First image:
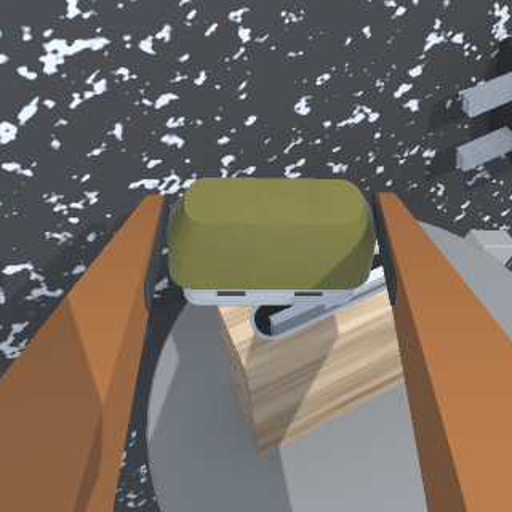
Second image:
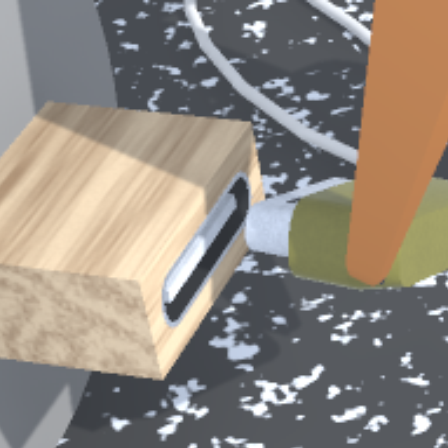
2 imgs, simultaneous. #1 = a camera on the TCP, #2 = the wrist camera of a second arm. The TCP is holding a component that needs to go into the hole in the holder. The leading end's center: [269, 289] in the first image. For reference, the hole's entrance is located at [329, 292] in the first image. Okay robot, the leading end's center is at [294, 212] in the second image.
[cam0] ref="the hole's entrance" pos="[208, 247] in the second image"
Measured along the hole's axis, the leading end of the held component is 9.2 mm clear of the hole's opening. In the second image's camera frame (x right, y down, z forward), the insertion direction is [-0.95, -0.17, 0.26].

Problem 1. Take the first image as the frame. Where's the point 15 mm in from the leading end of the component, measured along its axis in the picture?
[272, 238]

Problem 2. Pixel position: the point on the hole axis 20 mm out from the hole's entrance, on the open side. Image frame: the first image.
[330, 232]

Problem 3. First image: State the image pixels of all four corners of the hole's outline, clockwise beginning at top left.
[249, 310], [389, 248], [407, 275], [263, 341]

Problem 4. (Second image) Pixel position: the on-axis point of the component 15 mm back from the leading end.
[382, 228]

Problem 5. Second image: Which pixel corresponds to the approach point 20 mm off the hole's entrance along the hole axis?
[330, 262]

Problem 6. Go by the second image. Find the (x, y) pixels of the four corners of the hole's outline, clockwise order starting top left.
[243, 169], [251, 209], [170, 330], [160, 289]

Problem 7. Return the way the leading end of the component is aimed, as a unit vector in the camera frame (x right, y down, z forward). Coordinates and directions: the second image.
[-0.92, -0.24, 0.31]

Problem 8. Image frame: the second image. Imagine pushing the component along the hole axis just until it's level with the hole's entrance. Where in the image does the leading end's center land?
[239, 206]

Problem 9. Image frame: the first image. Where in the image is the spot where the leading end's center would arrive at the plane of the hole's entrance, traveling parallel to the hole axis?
[271, 315]

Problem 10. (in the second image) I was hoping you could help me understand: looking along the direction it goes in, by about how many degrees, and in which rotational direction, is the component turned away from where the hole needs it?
24° clockwise

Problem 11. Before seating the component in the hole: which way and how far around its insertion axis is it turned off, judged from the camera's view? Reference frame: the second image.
clockwise 24°

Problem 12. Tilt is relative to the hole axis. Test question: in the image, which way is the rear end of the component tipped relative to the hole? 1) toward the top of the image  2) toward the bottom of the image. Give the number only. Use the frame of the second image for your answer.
2

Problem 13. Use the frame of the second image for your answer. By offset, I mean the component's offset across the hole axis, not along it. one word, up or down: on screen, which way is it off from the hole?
up

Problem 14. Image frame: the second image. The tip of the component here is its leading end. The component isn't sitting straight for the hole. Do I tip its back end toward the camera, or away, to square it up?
Away

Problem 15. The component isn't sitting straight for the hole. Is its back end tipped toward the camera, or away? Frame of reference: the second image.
Toward

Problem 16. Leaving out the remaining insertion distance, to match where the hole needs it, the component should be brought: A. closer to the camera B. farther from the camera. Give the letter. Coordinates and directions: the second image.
A

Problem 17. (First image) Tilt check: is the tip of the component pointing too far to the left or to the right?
left

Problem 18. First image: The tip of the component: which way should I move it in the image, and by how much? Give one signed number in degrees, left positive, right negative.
-5°
